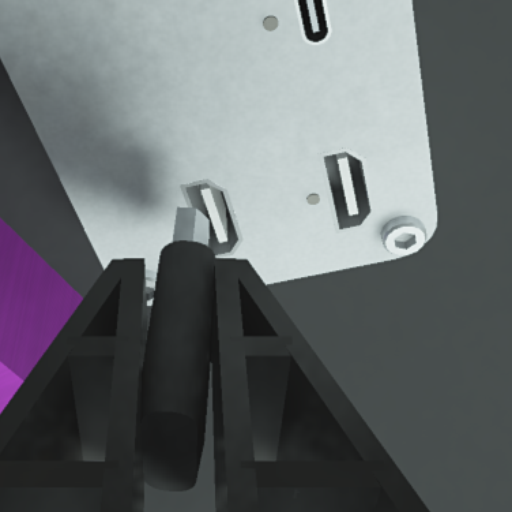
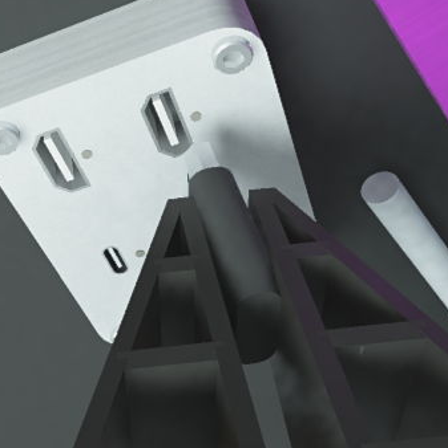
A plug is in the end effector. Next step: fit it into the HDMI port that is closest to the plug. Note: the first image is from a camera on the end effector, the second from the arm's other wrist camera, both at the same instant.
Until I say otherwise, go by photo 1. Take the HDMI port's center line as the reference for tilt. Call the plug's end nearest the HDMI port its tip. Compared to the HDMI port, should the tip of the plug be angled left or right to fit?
Left.
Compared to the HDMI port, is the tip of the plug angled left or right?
Right.
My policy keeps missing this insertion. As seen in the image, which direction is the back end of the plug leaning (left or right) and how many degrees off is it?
Left, 5 degrees
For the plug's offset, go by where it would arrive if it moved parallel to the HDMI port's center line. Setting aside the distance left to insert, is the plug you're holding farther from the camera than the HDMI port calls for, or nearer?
Nearer
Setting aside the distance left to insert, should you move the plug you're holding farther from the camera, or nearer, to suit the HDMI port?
Farther
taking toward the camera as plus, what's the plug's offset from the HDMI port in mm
+3.7 mm
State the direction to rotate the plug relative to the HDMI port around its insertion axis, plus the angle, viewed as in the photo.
counterclockwise, 16°
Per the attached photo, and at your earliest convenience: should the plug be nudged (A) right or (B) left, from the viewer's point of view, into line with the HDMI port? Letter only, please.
A
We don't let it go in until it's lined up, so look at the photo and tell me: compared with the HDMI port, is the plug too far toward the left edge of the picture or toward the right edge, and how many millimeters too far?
Toward the left edge, 3.3 mm
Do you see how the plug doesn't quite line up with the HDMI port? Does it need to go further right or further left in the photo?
It needs to go further right.
